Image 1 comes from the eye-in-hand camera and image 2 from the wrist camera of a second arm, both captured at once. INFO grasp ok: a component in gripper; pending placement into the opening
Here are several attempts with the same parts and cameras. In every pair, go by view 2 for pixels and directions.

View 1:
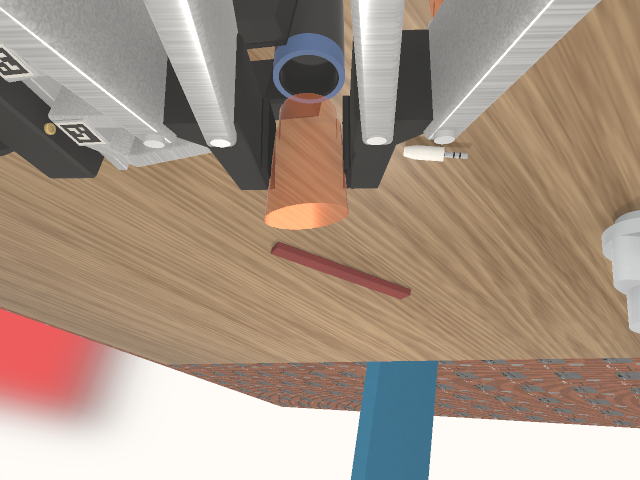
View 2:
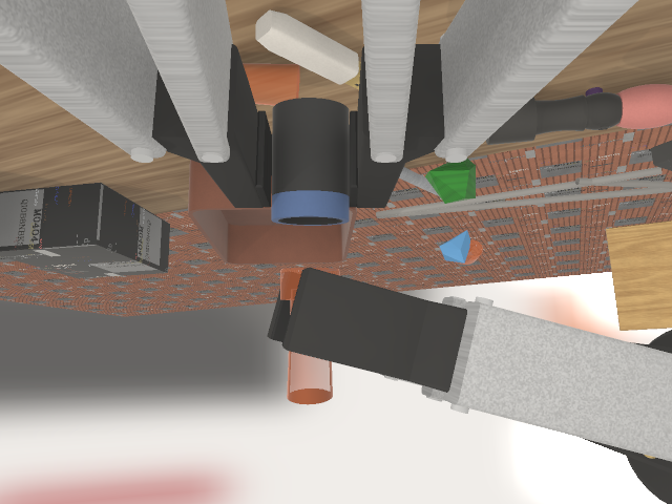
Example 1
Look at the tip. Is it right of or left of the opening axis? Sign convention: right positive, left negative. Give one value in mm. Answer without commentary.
0.0
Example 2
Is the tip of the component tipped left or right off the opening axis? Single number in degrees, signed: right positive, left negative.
0
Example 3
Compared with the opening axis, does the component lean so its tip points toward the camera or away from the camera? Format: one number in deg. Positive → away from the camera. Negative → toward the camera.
0
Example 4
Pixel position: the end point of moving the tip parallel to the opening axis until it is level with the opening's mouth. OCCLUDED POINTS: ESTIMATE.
(310, 221)

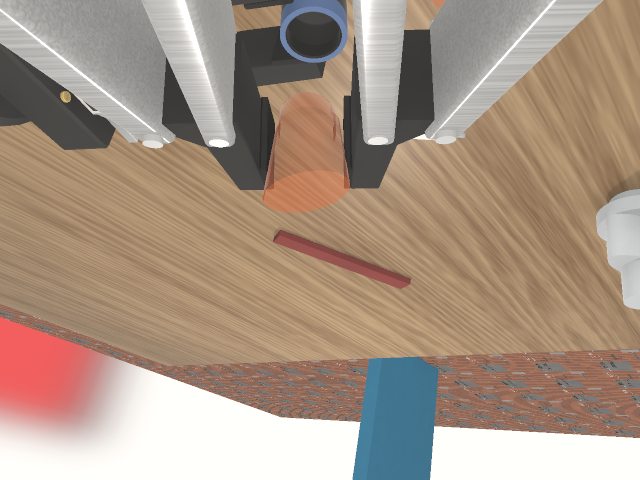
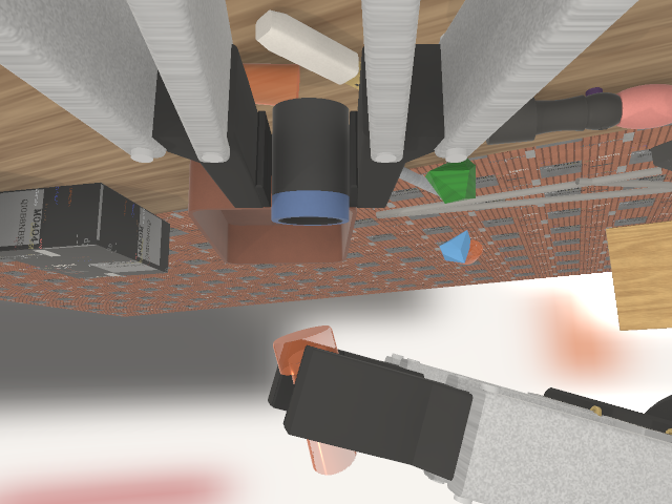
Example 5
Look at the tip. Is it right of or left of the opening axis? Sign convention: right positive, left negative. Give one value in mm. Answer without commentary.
-2.5
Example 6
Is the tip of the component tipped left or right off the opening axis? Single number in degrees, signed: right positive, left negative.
-15
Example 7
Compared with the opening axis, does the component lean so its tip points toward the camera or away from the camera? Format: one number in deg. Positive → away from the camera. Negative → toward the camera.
-4
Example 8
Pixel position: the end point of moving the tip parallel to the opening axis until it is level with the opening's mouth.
(302, 220)

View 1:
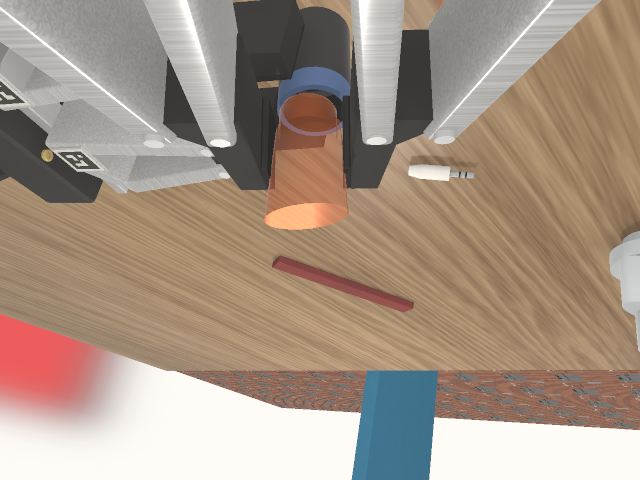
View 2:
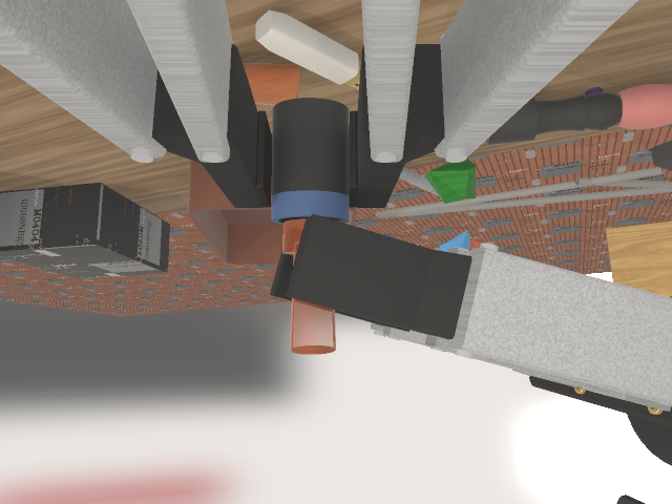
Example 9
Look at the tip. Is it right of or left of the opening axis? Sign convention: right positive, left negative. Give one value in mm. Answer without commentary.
0.9
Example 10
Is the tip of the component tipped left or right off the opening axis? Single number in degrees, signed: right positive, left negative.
0
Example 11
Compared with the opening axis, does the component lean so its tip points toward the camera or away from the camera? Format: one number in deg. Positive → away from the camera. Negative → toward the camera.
0
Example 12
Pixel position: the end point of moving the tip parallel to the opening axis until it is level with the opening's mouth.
(313, 220)
